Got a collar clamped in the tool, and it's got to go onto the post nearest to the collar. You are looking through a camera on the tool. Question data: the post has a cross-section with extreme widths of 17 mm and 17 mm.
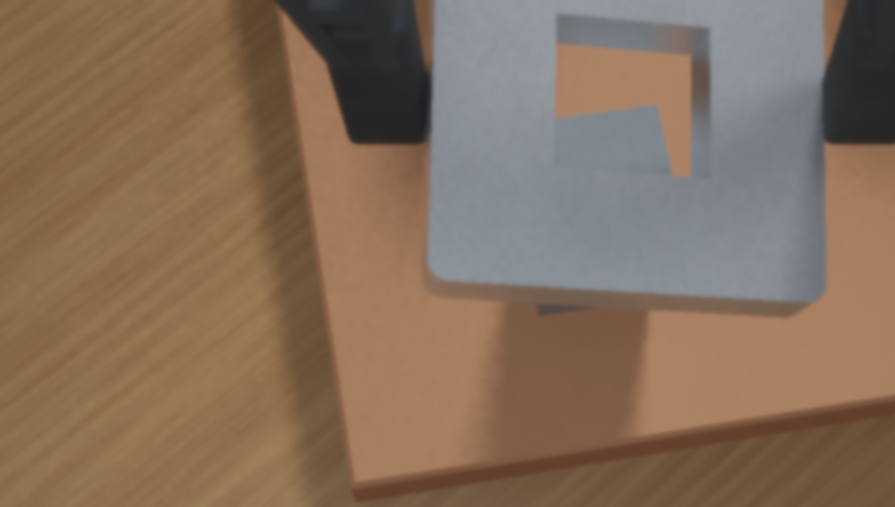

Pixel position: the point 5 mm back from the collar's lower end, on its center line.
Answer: (626, 106)
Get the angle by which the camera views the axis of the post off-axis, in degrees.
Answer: 23.6
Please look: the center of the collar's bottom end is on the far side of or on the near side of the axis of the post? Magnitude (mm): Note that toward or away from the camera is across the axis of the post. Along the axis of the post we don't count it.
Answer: 1 mm to the far side
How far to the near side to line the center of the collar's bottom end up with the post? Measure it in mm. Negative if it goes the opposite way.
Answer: +1
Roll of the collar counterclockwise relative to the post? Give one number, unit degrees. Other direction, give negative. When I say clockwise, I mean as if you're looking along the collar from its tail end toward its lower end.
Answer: -10.6
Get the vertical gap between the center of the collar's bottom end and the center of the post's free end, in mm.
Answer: 14
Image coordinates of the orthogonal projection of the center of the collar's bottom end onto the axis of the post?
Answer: (618, 127)
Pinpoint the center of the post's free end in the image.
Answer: (606, 173)
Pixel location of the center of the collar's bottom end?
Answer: (617, 121)
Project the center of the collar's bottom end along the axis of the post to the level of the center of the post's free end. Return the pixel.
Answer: (604, 167)
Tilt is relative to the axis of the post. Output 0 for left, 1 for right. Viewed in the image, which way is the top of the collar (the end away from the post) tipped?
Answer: 1
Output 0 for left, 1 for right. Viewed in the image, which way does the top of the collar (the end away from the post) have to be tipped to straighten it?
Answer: 0
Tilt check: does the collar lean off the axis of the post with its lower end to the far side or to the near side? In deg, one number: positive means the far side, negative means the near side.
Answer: +2.6
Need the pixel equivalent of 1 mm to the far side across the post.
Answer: 7.2
